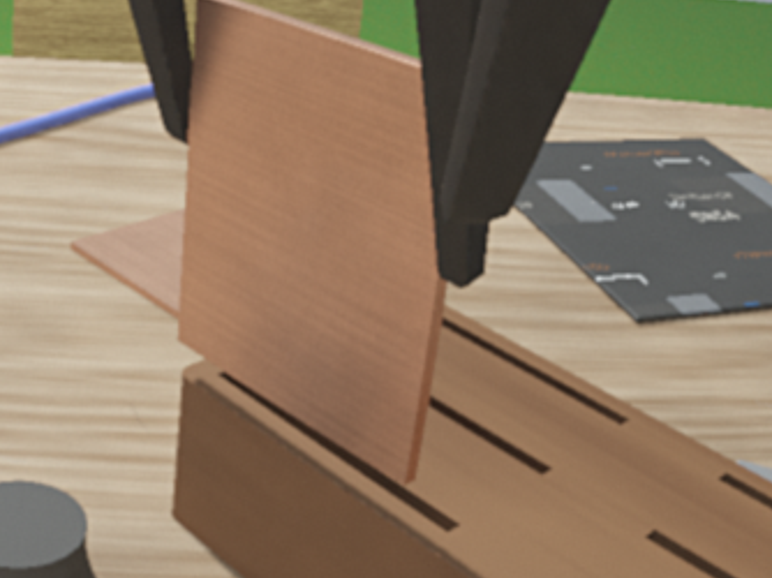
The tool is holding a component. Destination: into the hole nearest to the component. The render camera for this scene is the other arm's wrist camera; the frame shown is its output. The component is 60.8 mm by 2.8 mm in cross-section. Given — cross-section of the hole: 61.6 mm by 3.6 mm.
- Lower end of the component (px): (286,406)
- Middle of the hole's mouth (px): (330,445)
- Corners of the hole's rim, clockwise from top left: (216,374), (230,369), (461,524), (447,532)
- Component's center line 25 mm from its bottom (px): (299,282)
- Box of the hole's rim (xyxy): [216, 369, 461, 532]
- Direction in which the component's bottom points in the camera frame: [-0.05, 0.93, 0.36]
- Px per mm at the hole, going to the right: 5.4
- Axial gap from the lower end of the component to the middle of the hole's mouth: 7.7 mm
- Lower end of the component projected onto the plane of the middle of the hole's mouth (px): (282,440)
